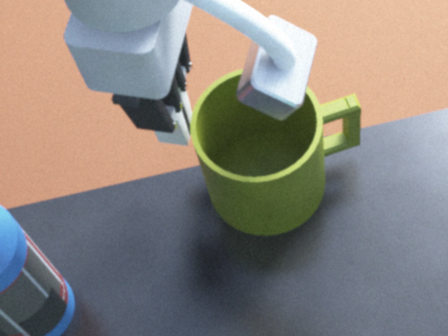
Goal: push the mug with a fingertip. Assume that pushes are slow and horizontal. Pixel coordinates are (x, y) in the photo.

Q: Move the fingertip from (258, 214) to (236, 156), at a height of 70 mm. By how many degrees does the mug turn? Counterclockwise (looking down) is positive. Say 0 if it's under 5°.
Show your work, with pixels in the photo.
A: In the photo, it goes mostly up.
The center of mass is at (270, 156). Projected to the push's height, it's at (266, 130).
The push's line passes left of the center of mass.
Pushing up, left of the center of mass, turns it clockwise.
Answer: -25
